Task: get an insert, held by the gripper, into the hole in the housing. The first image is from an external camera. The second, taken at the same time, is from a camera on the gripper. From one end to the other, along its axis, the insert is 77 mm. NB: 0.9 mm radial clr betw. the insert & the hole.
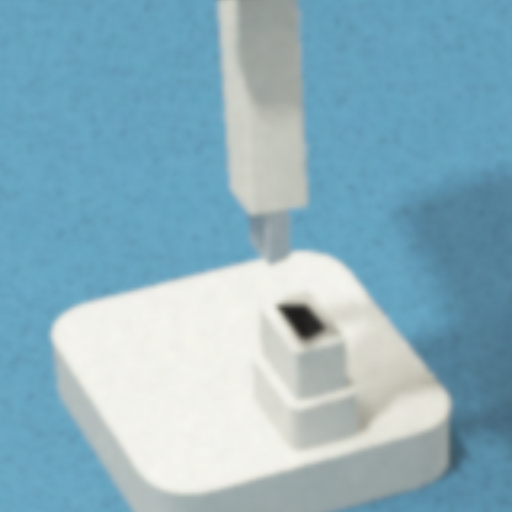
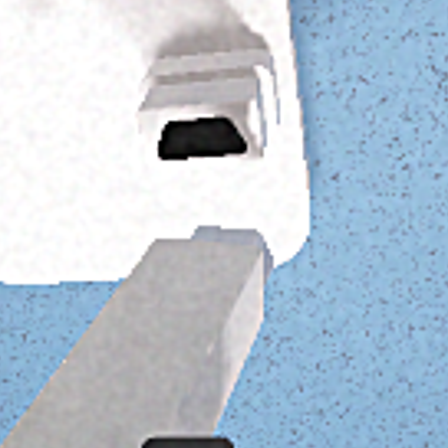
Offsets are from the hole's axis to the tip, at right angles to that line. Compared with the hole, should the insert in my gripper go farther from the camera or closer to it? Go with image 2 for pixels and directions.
It should go closer to the camera.
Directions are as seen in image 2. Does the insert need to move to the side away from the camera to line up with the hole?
No
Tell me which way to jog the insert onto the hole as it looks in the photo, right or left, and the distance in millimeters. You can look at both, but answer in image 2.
Left, 8.9 millimeters
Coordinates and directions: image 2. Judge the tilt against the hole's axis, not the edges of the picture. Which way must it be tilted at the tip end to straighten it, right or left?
left
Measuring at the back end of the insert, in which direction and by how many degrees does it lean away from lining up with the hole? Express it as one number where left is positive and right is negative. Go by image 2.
+9°
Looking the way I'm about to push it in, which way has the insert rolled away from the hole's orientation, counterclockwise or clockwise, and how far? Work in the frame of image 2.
Clockwise, 6°.
